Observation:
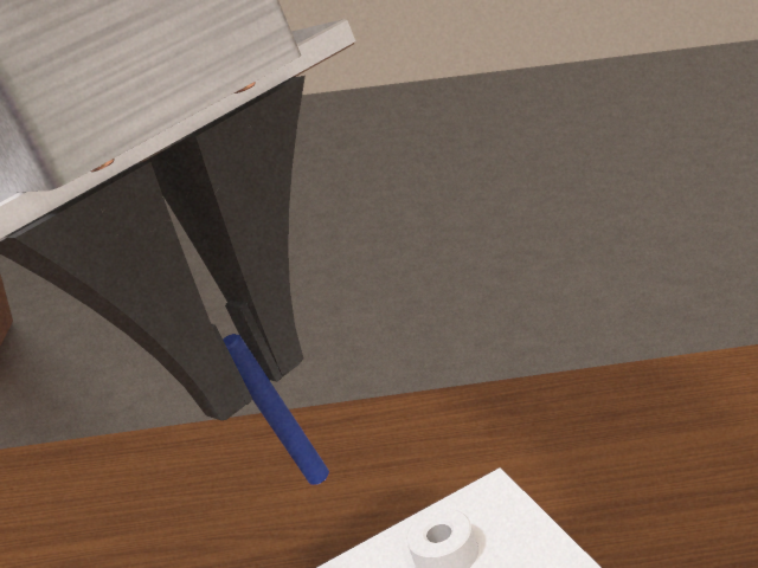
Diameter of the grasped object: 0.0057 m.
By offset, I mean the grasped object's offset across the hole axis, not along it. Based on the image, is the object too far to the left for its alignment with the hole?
Yes
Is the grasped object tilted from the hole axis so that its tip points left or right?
right
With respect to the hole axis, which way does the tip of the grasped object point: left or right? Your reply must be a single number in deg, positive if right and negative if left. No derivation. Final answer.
+9.7
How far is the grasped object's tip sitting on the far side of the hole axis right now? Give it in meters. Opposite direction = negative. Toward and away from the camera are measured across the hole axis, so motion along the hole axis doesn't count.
+0.0216
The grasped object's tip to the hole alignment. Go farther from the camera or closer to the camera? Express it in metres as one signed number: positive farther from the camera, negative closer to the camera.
-0.0216
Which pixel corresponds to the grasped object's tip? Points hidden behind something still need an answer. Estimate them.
(319, 477)
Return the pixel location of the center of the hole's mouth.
(438, 531)
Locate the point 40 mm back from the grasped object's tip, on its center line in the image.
(237, 354)
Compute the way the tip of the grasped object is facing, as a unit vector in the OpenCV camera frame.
[0.43, 0.77, 0.46]
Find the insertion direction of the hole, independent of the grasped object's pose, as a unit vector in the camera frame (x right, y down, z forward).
[0.28, 0.84, 0.46]
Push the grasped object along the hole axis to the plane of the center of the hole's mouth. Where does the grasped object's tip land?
(332, 508)
